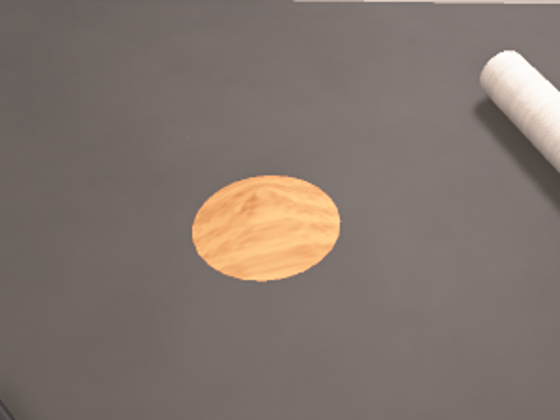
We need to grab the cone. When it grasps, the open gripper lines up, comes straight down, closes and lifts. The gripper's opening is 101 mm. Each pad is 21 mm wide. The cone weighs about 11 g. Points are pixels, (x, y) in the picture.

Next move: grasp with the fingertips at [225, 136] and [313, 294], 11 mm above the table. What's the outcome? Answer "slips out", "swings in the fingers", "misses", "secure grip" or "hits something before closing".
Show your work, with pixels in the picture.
Way in: clear.
The fingers overlap it by 6 mm from their tips.
They meet a corner or a slope.
That's too steep for friction to hold.
Answer: slips out
